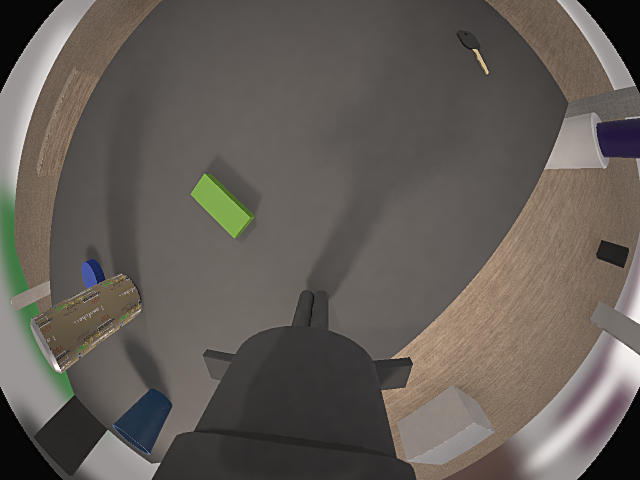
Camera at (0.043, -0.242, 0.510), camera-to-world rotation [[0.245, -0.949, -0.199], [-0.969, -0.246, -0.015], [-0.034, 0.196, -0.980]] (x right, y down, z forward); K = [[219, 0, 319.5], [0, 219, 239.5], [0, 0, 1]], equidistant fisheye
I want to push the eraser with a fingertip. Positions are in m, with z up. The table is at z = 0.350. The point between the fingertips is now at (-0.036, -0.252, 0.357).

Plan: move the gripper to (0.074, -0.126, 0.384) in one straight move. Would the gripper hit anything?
No

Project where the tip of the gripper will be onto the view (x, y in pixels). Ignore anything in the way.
(176, 123)
